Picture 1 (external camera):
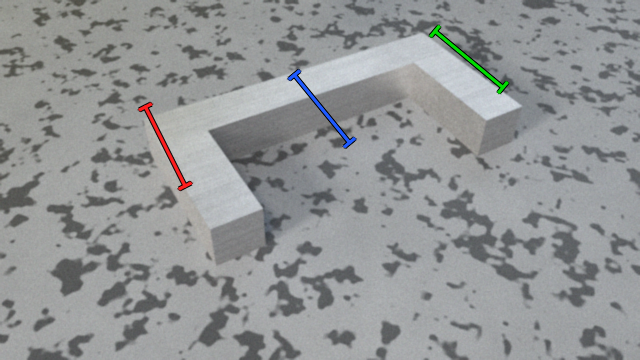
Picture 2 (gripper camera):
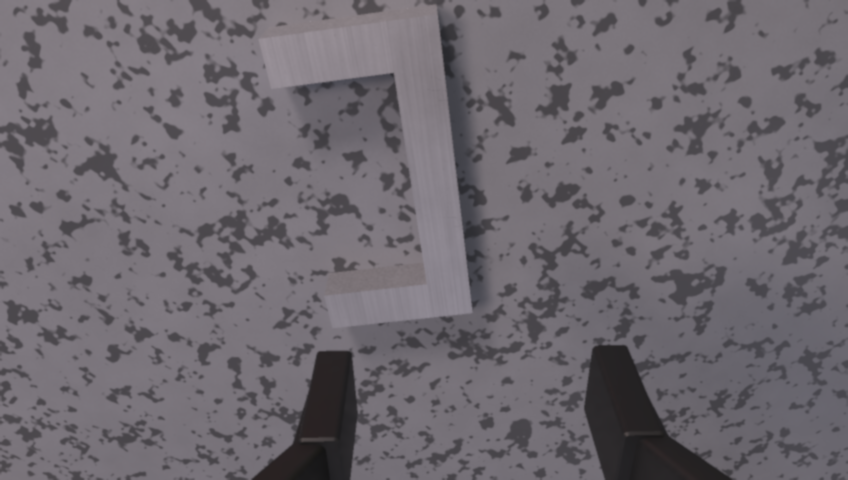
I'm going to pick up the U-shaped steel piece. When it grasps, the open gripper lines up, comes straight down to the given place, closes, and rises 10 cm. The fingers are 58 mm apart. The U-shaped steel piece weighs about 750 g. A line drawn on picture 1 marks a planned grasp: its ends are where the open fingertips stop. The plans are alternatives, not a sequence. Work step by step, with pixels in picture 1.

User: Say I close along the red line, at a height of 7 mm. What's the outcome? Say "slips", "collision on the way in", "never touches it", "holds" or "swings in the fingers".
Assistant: Open fingertips: (145, 106) and (185, 185)
Way in: a finger hits the U-shaped steel piece at (206, 156).
Answer: collision on the way in

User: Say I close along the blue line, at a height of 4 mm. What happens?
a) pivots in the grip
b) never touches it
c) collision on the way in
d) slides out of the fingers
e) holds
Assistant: Open fingertips: (294, 75) and (349, 142)
Way in: clear.
The fingers overlap it by 16 mm from their tips.
Width at the pads: 21 mm
Once gripped, the pads press on it head-on.
Weight: about 750 g
Center of mass: (323, 117), 16 mm horizontally from the middle of where it's gripped
The pads can hold that.
Answer: e
